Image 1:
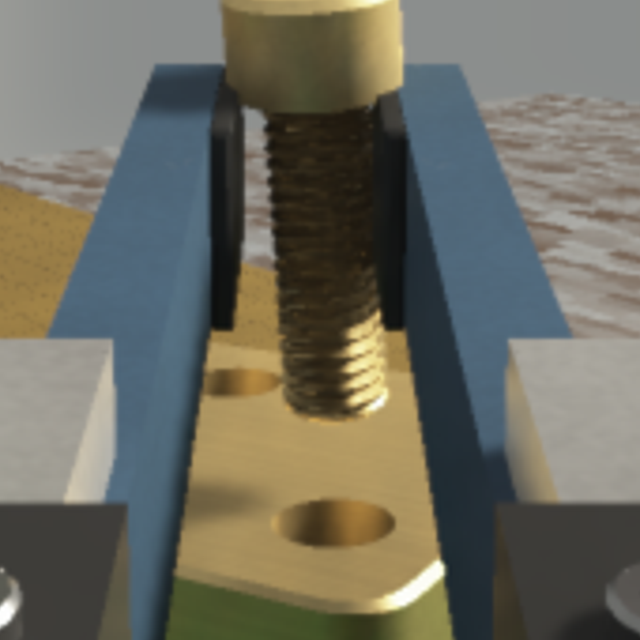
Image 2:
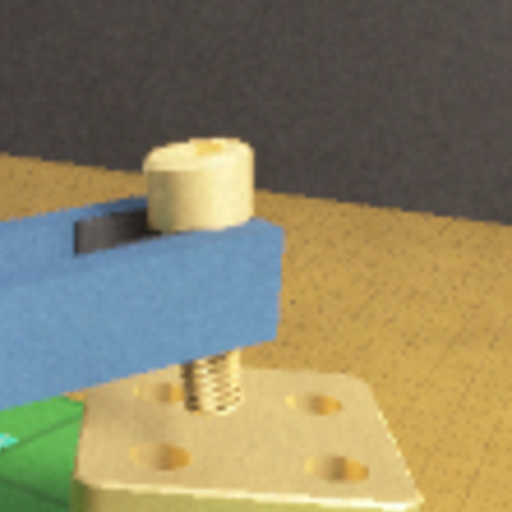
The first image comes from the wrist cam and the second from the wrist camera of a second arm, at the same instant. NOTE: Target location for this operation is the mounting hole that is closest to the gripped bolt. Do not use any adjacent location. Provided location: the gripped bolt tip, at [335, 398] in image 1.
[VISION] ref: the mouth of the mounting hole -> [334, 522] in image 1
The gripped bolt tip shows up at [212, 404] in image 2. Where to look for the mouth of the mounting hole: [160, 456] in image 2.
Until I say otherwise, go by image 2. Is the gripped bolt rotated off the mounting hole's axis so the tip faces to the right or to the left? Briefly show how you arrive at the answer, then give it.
Tip at [212, 404]
30 mm back along its center line: [200, 220]
If it were straight, that would be at [235, 217]
The difference has a component of 34.7 px to the left
At about 6.67 px/mm, that's 34.7 / 6.67 = 5.2 mm
Its tail end leans asin(5.2 / 30) = 10° that way, so its tip points to the right
Final answer: right
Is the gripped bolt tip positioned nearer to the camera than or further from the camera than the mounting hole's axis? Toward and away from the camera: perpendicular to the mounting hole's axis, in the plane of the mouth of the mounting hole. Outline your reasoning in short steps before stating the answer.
Image 2: tip at [212, 404], mounting hole at [160, 456]
Image 1: tip at [335, 398], mounting hole at [334, 522]
Let g be the gap along the axis, d the offset away from image 2's camera, and s the offset to the right in image 2
s ≈ 7.8 mm
In image 2 it looks 9.2 mm out along the axis: 0.91 g + 0.41 d - 0.01 s = 9.2
In image 1 it looks 0.3 mm across the axis (right is positive): -0.84 d + 0.55 s = 0.3
Solving: g = 8.1 mm, d = 4.8 mm
Final answer: further
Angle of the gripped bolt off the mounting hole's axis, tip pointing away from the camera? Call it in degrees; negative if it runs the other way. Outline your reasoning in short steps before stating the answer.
If it were straight, the gripped bolt would be seen about 69° from end-on
It's seen about 66° from end-on
Its tail end leans 69 - 66 = 3° nearer to the camera, so its tip points further from the camera
Final answer: +3
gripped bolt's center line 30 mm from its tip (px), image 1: [315, 89]
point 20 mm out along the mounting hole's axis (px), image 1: [330, 297]
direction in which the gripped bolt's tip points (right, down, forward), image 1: [0.06, 0.97, 0.25]
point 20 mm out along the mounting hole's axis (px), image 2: [171, 339]
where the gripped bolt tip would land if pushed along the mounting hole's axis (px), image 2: [207, 449]
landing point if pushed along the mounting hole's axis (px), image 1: [337, 483]
